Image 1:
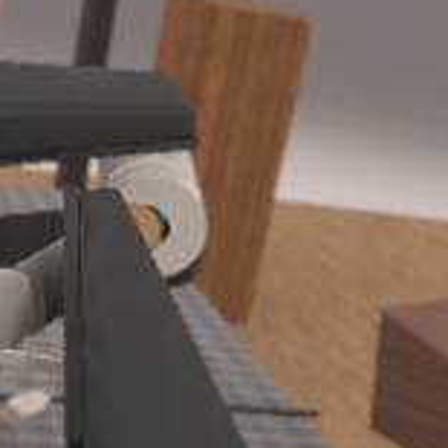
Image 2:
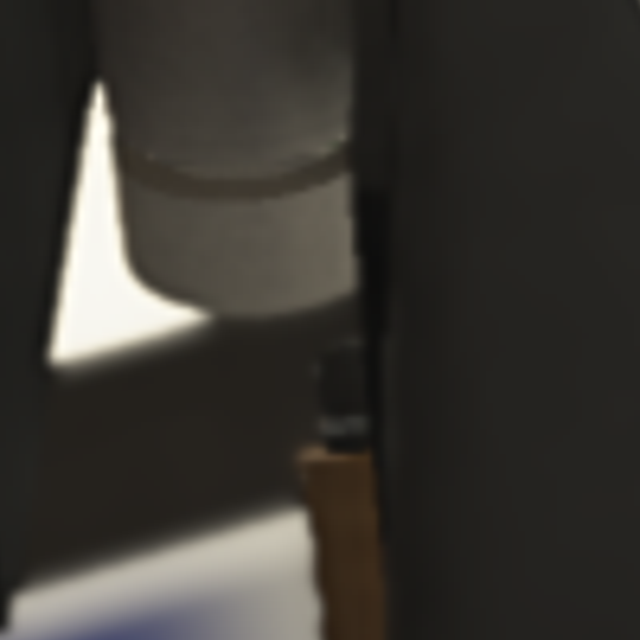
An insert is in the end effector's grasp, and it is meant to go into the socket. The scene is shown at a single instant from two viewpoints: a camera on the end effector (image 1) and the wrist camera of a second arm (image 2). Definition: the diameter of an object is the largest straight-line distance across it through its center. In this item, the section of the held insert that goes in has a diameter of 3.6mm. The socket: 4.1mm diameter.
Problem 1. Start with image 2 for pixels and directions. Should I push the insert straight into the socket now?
No. Swing the insert's rear end 29° away from the viewer, pivoting on its tip. Move the insert 3.6 mm to the left. Then slide it straight in.
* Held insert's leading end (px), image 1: (154, 218)
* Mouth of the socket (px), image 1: (153, 229)
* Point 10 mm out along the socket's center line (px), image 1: (158, 262)
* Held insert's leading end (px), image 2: (350, 343)
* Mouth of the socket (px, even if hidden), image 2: (260, 237)
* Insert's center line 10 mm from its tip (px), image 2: (377, 563)
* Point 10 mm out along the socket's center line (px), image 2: (278, 420)
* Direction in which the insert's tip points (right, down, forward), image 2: [-0.13, -0.99, 0.06]
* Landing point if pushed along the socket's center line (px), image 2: (341, 234)
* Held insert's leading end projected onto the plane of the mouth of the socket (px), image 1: (151, 200)
